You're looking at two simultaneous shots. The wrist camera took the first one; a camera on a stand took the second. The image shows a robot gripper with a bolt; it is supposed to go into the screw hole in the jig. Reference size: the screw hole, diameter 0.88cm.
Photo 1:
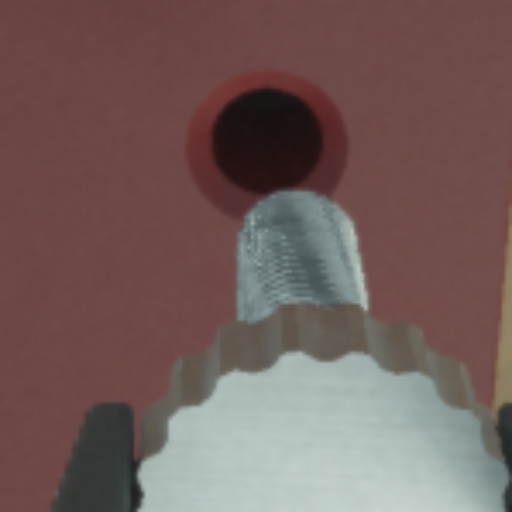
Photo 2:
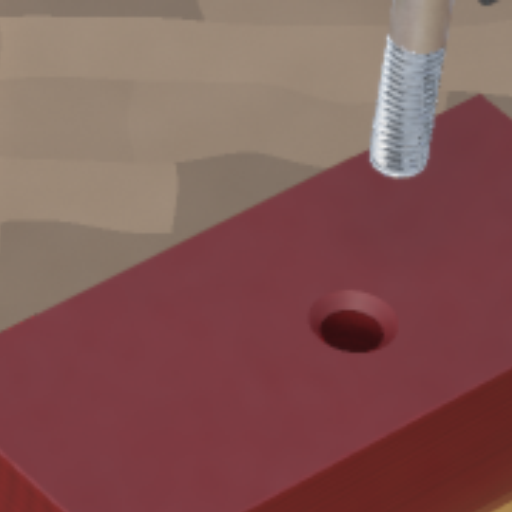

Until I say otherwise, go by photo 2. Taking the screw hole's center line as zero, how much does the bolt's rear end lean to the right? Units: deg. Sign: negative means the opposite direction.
0.0
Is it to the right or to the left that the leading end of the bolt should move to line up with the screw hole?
left
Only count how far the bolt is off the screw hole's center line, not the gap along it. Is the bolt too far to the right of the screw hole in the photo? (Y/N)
Y
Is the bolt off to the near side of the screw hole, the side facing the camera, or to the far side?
far
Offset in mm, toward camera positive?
-1.0 mm
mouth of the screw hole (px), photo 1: (267, 148)
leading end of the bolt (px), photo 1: (295, 243)
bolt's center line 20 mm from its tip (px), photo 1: (306, 355)
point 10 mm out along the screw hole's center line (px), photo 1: (269, 188)
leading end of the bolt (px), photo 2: (397, 160)
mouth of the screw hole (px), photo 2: (353, 321)
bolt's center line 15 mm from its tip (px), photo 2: (411, 73)
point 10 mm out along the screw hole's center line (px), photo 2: (361, 267)
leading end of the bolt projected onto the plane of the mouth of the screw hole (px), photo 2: (371, 319)
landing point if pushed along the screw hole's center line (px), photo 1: (284, 120)
